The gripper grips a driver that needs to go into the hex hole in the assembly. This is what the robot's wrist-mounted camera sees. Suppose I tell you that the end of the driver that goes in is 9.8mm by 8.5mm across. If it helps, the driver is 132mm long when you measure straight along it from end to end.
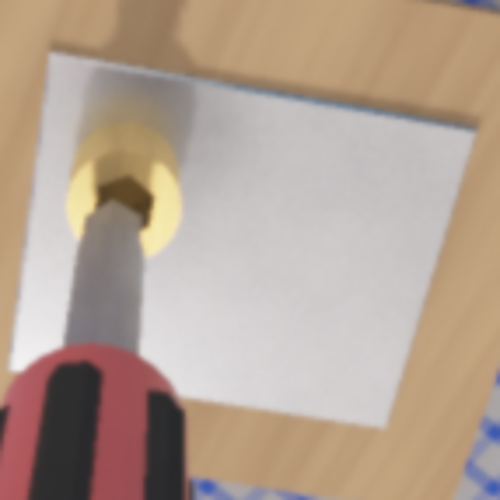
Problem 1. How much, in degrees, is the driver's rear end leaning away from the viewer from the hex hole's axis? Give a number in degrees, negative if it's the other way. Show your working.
Leading end at (113, 230)
50 mm back along its center line: (98, 377)
If it were straight, that would be at (104, 391)
The difference has a component of 14.0 px toward the viewer
At about 7.42 px/mm, that's 14.0 / 7.42 = 1.9 mm
Its rear end leans asin(1.9 / 50) = 2° that way, so its leading end points away from the viewer
=> -2
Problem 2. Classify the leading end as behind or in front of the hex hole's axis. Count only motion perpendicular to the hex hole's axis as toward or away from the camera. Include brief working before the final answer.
Leading end at (113, 230), hex hole at (123, 207)
Gap along the axis ≈ 5.7 mm
Pushed straight in, it lands at (114, 216)
Its miss has a component of 9.4 px away from the viewer
Scale that way ≈ 6.43 px/mm
Offset = 9.4 / 6.43 = 1.5 mm
=> Behind
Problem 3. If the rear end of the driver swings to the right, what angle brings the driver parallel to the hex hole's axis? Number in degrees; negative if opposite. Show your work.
Leading end at (113, 230)
50 mm back along its center line: (98, 377)
If it were straight, that would be at (104, 391)
The difference has a component of 6.8 px to the left
At about 8.27 px/mm, that's 6.8 / 8.27 = 0.8 mm
Its rear end leans asin(0.8 / 50) = 1° that way, so its leading end points to the right
=> 1
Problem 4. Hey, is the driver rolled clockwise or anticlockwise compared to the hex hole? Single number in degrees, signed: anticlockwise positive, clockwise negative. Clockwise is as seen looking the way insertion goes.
10
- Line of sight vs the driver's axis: 20°
